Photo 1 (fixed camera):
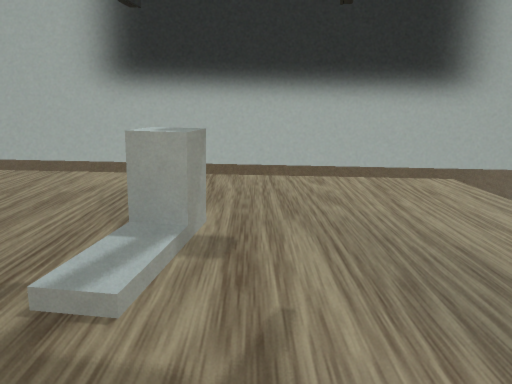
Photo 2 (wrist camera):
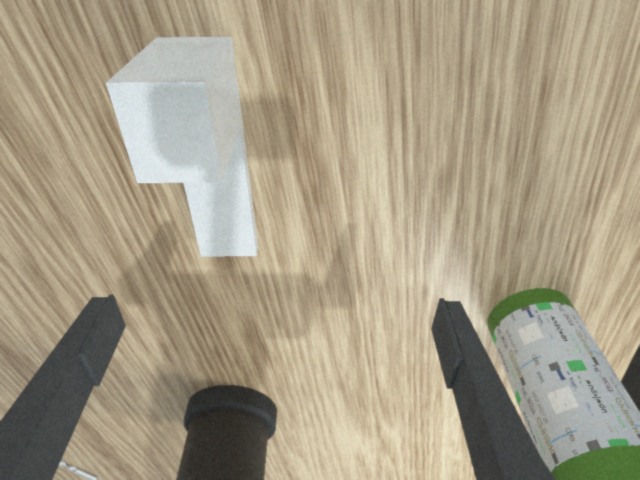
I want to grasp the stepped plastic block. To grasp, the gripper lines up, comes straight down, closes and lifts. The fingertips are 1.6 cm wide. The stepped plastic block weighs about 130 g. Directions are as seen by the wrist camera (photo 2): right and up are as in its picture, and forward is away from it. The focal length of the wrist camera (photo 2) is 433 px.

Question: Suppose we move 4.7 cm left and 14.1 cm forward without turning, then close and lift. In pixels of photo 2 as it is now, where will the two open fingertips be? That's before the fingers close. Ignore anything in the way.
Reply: (147, 275) and (308, 277)

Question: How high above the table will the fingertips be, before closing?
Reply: 2.4 cm

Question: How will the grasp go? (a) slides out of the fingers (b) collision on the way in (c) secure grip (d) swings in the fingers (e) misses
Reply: e
